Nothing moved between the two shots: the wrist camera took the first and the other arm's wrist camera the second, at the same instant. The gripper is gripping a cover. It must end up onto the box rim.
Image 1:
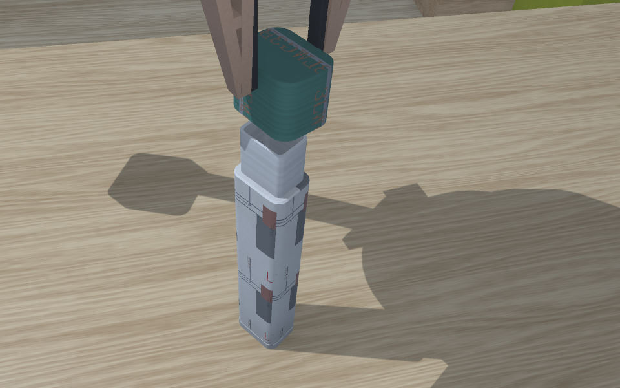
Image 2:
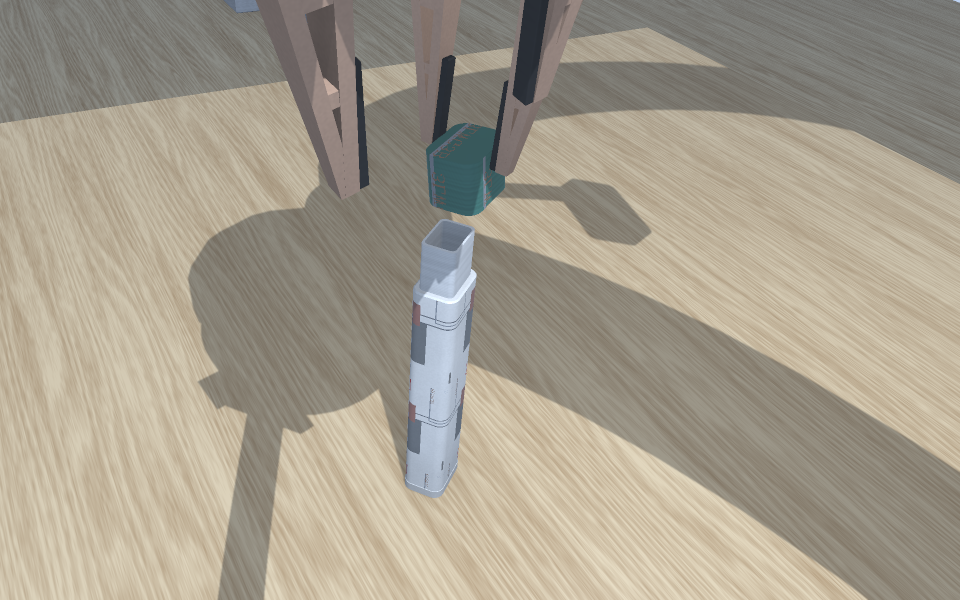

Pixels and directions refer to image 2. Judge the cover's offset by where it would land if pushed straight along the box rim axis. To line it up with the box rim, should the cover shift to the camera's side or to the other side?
the camera's side
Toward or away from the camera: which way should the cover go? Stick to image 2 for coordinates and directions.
Toward the camera
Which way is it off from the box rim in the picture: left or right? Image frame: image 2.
Right
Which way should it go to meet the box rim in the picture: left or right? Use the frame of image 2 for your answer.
Left
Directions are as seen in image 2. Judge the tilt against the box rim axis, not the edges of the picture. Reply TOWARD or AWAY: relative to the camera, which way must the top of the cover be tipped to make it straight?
AWAY
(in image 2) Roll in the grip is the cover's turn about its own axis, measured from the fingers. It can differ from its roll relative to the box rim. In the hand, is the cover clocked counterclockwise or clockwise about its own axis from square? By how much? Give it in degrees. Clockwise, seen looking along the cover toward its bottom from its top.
3.0 degrees counterclockwise
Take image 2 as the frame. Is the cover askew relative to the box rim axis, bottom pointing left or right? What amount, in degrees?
6.0 degrees right
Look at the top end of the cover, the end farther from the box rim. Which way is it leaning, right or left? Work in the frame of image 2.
Left
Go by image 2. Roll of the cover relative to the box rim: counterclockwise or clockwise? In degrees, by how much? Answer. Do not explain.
7.4 degrees clockwise
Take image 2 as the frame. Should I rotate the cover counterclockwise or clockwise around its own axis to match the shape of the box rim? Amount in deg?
7.4 degrees counterclockwise
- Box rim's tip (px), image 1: [273, 133]
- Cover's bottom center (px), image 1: [279, 112]
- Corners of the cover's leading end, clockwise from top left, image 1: [226, 102], [277, 81], [333, 121], [282, 147]
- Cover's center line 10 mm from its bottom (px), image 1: [281, 82]
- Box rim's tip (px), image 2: [448, 235]
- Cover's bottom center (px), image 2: [467, 194]
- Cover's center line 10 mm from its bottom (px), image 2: [466, 167]
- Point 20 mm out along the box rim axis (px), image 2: [452, 185]
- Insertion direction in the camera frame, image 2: [-0.09, 0.78, 0.62]
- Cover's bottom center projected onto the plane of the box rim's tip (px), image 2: [464, 231]
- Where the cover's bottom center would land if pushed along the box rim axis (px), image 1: [277, 148]
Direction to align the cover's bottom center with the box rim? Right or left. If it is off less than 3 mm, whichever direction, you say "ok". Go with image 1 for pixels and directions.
ok
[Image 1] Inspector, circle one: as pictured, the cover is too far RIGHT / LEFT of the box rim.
Right
